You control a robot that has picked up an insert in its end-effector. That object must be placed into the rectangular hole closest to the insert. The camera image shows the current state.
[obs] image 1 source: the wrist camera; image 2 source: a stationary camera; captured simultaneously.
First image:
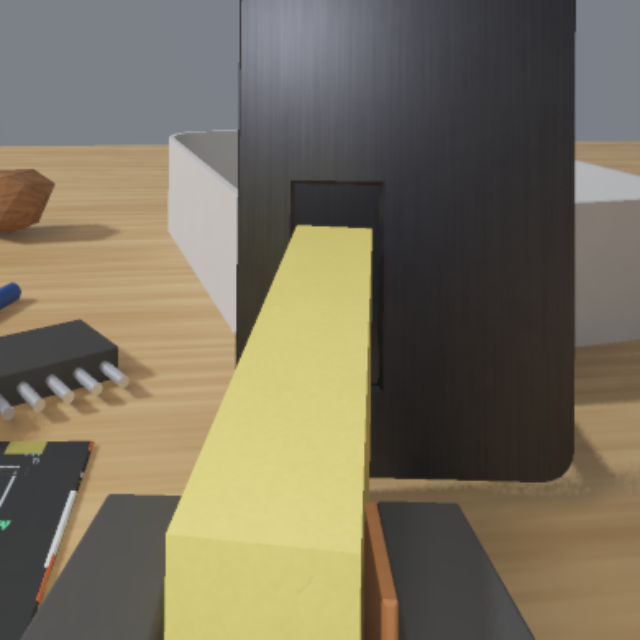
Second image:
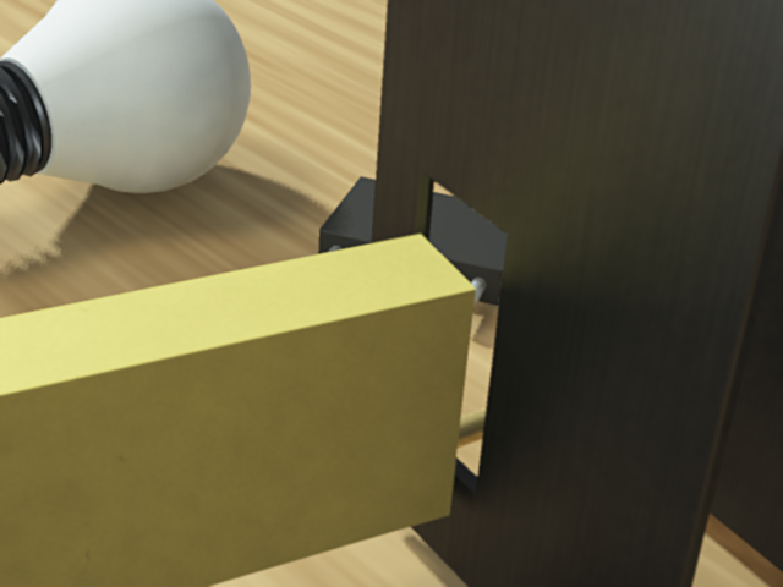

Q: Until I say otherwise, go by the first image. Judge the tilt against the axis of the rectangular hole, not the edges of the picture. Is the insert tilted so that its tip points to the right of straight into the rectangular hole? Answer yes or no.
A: yes
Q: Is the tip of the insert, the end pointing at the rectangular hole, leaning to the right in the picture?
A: Yes
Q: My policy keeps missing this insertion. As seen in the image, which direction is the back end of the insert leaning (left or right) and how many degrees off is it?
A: Left, 6 degrees
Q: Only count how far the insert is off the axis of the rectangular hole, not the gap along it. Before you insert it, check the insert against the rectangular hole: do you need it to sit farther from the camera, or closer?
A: Closer
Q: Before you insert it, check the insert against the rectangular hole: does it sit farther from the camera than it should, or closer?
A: Farther
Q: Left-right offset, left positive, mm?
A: 2.0 mm
